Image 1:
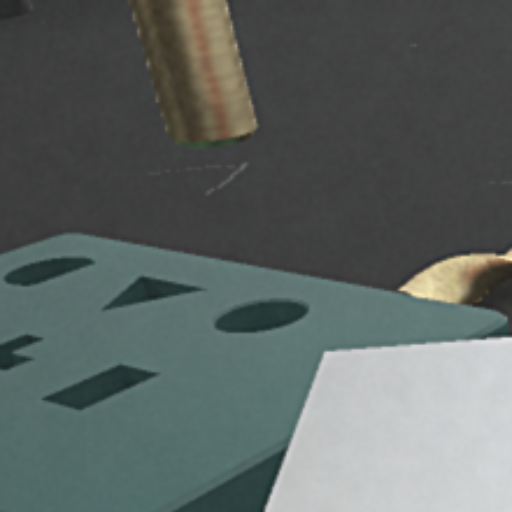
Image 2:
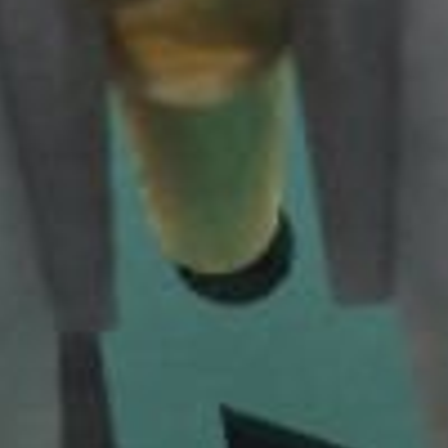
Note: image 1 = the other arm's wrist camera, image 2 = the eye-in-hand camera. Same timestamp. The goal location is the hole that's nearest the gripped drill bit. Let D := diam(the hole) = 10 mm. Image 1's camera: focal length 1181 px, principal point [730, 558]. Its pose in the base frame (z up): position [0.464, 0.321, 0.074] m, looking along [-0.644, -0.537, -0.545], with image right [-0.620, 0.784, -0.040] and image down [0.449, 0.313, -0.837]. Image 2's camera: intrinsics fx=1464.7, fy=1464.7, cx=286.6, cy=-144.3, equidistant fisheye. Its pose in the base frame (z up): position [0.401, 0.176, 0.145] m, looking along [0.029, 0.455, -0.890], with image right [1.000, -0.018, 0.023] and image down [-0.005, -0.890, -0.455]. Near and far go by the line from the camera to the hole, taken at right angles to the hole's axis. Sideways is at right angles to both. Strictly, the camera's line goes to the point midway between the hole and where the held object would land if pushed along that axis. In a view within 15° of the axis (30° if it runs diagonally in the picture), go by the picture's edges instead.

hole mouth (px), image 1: [261, 315]
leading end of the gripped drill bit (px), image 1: [215, 139]
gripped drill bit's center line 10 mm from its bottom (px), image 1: [187, 36]
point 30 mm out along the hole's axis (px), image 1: [182, 23]
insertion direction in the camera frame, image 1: [0.04, 0.84, 0.55]
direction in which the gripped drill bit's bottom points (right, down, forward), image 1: [0.04, 0.84, 0.55]
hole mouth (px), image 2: [233, 244]
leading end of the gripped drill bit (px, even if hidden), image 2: [214, 214]
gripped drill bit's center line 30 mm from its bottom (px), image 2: [201, 79]
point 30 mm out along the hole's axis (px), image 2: [228, 146]
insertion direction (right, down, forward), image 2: [-0.02, 0.46, 0.89]
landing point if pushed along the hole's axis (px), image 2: [220, 265]
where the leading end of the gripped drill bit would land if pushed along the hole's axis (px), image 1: [260, 308]
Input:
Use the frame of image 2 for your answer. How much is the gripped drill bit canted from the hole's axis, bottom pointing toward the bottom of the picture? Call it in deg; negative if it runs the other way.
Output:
0
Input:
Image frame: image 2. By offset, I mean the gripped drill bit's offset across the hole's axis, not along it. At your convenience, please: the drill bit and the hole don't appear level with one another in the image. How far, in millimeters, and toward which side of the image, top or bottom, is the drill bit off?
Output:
Toward the bottom, 2 mm
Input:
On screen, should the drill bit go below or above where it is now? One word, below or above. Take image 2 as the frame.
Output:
above
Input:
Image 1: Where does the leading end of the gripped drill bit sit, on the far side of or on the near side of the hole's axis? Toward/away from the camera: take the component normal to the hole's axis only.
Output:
far side
